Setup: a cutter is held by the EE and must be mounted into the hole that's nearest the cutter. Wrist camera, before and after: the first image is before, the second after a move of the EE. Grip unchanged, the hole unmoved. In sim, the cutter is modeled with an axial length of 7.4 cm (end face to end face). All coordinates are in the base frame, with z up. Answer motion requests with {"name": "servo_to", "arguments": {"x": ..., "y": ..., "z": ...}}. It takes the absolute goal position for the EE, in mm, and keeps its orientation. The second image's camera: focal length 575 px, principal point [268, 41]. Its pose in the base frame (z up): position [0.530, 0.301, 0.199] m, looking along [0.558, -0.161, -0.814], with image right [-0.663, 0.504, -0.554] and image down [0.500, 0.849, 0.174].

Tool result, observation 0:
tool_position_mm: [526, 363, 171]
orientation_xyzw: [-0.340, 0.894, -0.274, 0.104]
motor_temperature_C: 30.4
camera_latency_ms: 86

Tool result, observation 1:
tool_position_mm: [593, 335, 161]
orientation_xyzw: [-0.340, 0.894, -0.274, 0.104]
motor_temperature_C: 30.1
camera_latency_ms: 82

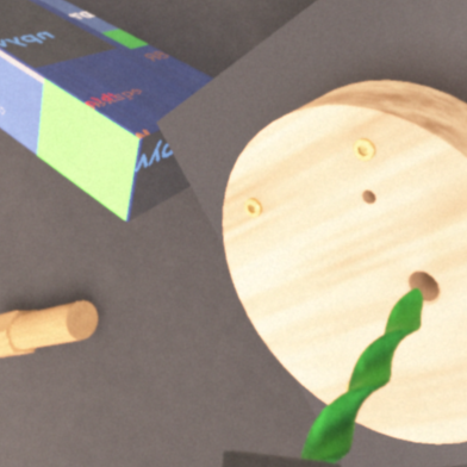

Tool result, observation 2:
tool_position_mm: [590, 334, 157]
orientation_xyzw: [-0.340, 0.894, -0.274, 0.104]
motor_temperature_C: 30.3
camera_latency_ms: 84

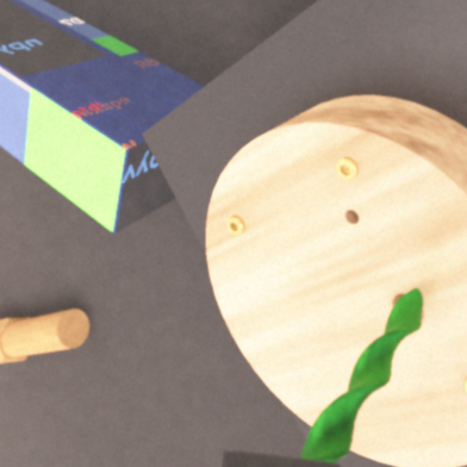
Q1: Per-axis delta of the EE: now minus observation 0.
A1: [64, -29, -14]
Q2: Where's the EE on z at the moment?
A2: 157 mm
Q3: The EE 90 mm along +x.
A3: {"name": "servo_to", "arguments": {"x": 680, "y": 334, "z": 157}}
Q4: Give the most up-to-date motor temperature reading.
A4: 30.3 C
